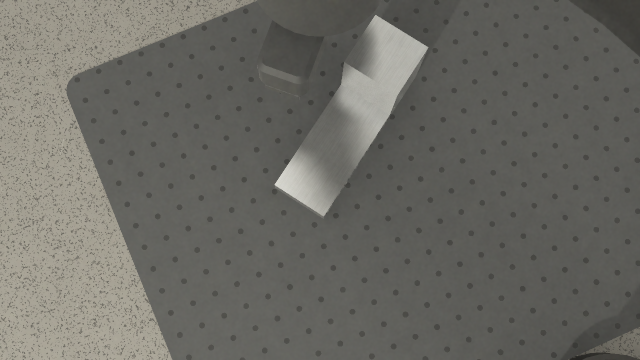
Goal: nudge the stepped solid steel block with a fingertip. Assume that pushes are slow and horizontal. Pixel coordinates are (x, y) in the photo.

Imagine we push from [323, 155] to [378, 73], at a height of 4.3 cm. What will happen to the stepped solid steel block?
It slides along with almost no turn.
